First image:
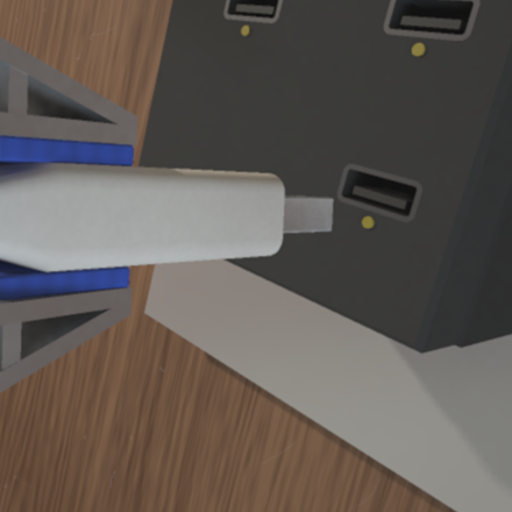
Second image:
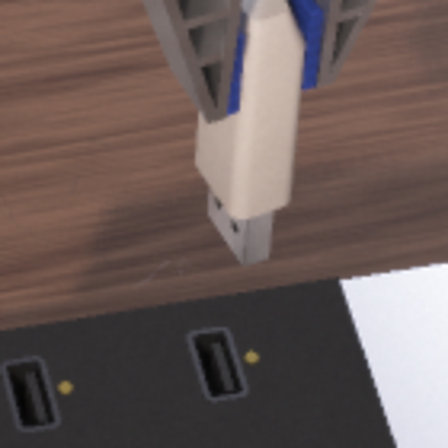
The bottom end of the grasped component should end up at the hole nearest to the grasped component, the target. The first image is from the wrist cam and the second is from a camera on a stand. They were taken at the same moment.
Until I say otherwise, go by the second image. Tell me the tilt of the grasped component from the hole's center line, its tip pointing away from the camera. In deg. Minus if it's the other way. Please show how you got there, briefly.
If it were straight, the grasped component would be seen about 42° from end-on
It's seen about 42° from end-on
Its tail end leans 42 - 42 = 0°
So: 0
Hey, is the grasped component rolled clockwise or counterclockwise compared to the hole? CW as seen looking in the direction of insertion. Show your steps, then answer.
Across its tip, its midline runs from (224,240) to (251,231)
Matched to the hole, that would run from (223,238) to (252,233)
So it's rolled about 13° counterclockwise
So: Counterclockwise
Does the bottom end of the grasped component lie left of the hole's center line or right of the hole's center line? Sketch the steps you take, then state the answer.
Tip at (238,236), hole at (217,364)
Gap along the axis ≈ 25.7 mm
Pushed straight in, it lands at (231,346)
Its miss has a component of 13.2 px right
Scale that way ≈ 6.57 px/mm
Offset = 13.2 / 6.57 = 2.0 mm
So: Right
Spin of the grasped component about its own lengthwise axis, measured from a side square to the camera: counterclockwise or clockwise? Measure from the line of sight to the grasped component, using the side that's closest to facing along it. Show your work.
Across its tip, its midline runs from (224,240) to (251,231)
Square to the camera, that would run from (223,234) to (253,237)
So it's rolled about 31° counterclockwise
So: Counterclockwise
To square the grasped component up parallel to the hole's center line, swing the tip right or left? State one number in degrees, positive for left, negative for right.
-1
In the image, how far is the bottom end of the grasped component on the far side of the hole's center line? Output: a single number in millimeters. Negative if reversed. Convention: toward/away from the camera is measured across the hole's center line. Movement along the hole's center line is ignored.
3.6
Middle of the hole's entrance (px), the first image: (377,191)
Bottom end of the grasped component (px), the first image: (295,211)
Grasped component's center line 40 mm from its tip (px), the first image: (60,213)
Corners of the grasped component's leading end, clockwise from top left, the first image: (261,194), (334,197), (332,231), (260,224)
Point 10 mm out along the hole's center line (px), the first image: (344,190)
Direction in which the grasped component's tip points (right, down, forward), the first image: [0.78, 0.00, 0.62]
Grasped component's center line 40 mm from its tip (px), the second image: (253,49)
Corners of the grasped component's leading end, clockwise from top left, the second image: (206,213), (233,204), (270,258), (243,268)
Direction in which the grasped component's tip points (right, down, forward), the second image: [-0.07, 0.68, 0.73]
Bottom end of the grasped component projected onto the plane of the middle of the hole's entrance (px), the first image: (388,213)
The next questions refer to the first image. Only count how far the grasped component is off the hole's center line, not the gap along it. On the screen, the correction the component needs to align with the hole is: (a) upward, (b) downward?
(a) upward
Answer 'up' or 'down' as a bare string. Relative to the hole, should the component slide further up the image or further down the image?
up
